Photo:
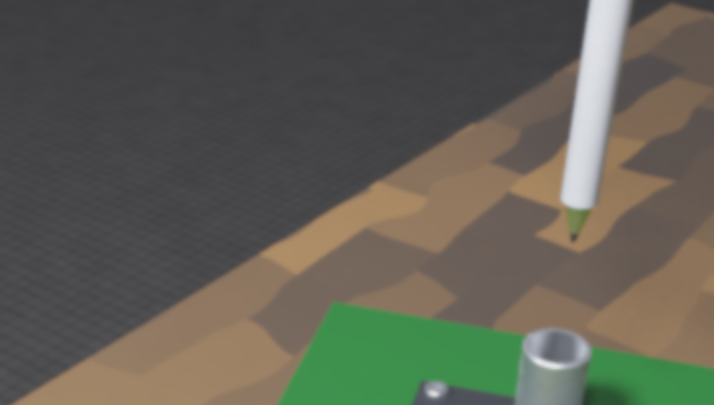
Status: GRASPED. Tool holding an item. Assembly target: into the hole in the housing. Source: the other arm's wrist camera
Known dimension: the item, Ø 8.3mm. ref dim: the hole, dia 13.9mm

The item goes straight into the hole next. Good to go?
Yes. It's lined up and straight, so slide it straight in.
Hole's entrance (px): (557, 346)
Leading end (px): (572, 242)
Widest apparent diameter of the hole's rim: 57 px
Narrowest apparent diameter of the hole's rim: 31 px
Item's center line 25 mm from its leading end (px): (589, 139)
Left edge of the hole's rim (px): (529, 342)
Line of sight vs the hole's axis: 57°
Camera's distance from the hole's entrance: 28.9 cm
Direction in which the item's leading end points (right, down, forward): [-0.06, 0.76, 0.65]
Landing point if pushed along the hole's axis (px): (556, 344)
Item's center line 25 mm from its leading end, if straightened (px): (589, 139)
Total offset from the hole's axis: 1.0 mm
